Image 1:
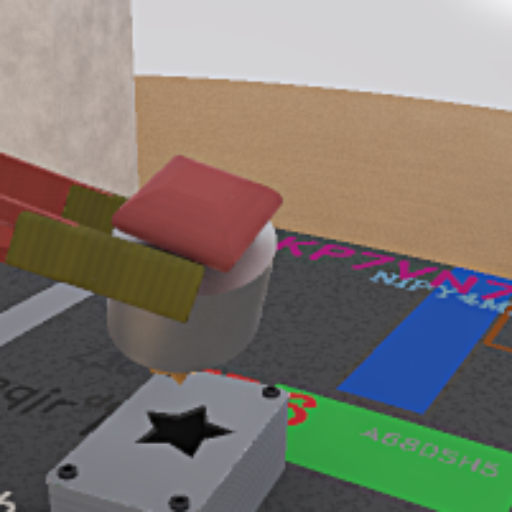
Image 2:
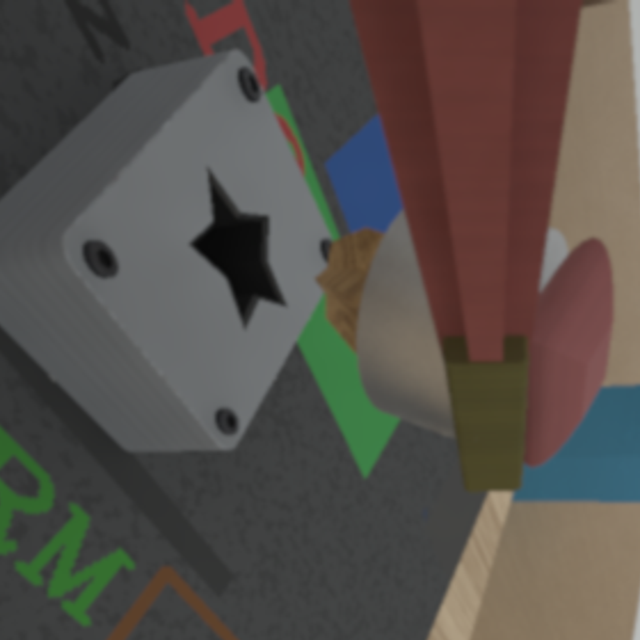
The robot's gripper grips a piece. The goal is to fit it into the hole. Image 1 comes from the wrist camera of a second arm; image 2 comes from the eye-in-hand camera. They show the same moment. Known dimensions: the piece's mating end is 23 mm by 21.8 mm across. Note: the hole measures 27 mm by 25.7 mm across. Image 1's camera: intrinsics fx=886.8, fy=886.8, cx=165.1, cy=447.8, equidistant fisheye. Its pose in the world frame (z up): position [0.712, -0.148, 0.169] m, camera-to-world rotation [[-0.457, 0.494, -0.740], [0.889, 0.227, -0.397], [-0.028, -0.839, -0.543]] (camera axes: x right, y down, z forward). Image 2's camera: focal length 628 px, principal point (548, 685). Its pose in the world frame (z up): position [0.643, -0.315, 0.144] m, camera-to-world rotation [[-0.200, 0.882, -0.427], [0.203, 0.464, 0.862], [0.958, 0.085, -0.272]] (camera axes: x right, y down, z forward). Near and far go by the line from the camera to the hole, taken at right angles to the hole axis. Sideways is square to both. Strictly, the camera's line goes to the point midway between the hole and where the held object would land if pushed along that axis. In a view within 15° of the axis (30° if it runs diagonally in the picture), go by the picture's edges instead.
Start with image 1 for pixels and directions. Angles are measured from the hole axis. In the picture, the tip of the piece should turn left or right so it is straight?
right
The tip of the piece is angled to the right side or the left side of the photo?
It is angled to the left side.
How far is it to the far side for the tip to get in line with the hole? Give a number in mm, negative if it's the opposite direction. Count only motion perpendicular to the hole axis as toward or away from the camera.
9.4
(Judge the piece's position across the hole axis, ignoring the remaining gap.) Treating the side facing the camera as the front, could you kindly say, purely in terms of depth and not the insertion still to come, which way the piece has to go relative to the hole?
Toward the back
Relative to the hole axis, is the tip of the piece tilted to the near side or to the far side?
far side
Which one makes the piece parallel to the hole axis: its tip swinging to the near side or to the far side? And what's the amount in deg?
18 degrees to the near side
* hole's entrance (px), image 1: (182, 429)
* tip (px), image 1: (176, 366)
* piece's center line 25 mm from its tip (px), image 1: (186, 298)
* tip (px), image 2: (335, 282)
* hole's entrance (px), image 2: (242, 255)
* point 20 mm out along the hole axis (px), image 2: (317, 246)
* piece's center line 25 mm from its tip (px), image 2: (438, 317)
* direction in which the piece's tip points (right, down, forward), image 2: [-0.91, -0.38, 0.13]
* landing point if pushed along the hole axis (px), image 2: (234, 292)
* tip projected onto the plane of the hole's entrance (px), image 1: (178, 446)
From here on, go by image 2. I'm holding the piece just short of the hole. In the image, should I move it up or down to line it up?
up
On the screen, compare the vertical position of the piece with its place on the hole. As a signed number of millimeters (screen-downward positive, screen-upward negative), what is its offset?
+6.8 mm
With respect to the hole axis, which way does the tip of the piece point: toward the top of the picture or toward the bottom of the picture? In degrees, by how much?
19 degrees up
